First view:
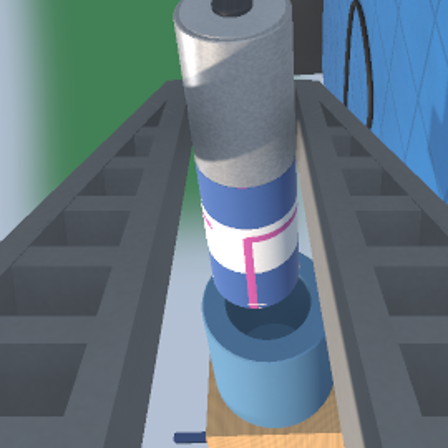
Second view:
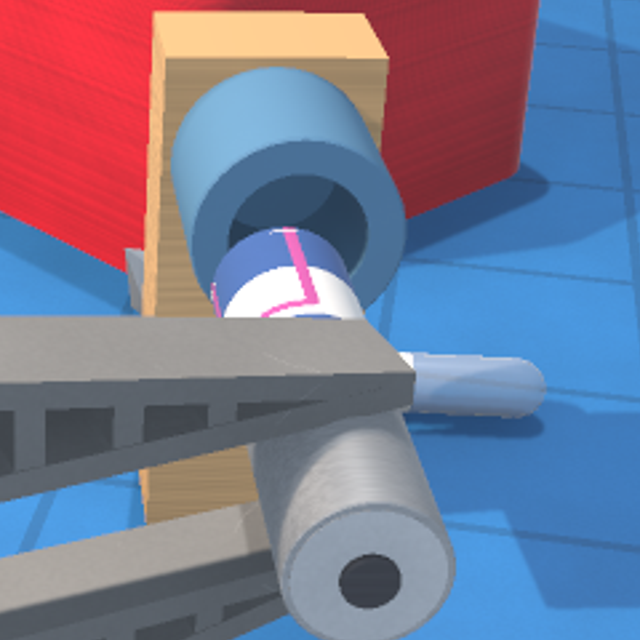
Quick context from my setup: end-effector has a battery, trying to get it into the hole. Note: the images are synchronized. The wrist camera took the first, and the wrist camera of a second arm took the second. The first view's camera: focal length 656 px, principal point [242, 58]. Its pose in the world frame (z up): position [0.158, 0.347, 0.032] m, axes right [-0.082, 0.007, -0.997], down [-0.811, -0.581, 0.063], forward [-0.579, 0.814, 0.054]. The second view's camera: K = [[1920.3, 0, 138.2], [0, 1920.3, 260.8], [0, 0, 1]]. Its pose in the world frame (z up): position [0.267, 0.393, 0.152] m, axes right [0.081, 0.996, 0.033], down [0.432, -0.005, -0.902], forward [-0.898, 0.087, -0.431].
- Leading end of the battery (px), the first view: [255, 270]
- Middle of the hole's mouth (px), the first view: [267, 299]
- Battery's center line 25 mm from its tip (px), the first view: [248, 188]
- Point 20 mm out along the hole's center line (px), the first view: [262, 244]
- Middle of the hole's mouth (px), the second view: [298, 239]
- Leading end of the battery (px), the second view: [279, 288]
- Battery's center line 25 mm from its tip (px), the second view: [308, 382]
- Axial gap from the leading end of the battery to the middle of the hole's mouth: 18 mm
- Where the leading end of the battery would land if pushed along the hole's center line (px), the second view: [261, 229]
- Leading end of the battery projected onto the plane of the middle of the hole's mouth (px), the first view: [261, 321]

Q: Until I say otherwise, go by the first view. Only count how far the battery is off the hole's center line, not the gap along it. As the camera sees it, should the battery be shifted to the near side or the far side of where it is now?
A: the far side

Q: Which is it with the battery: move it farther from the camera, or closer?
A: Move it farther from the camera, 5 mm.

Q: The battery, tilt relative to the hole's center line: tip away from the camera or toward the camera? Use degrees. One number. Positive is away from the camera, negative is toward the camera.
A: 0.0

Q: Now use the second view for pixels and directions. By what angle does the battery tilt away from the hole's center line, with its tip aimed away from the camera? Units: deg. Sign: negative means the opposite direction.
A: -0.8

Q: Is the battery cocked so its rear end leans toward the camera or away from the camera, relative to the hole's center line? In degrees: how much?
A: 0.8 degrees away
